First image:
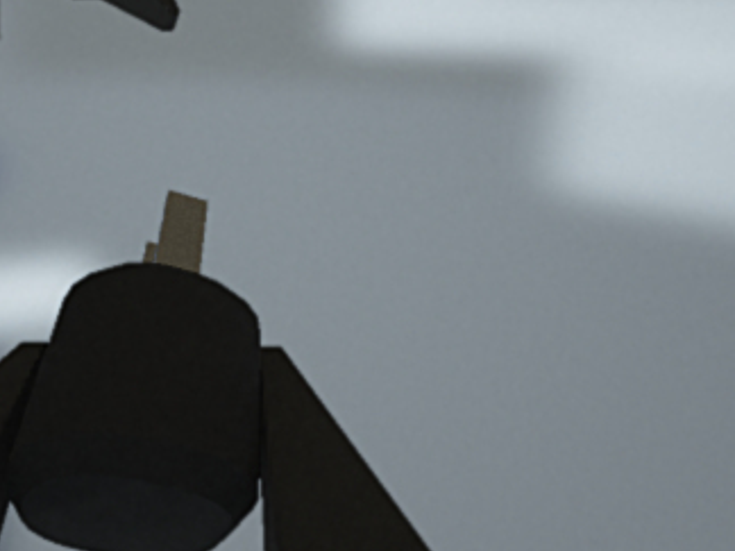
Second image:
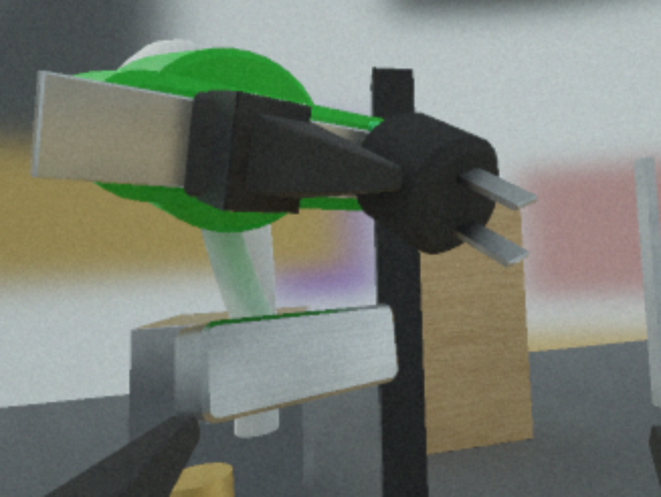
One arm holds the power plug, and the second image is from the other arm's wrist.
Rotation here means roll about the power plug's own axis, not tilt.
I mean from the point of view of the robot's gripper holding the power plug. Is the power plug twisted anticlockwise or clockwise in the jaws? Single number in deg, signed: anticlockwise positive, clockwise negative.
-19

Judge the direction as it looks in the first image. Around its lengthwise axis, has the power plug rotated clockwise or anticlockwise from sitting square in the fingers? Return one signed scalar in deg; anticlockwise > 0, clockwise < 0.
-19

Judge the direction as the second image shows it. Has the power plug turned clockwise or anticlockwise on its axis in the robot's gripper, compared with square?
anticlockwise
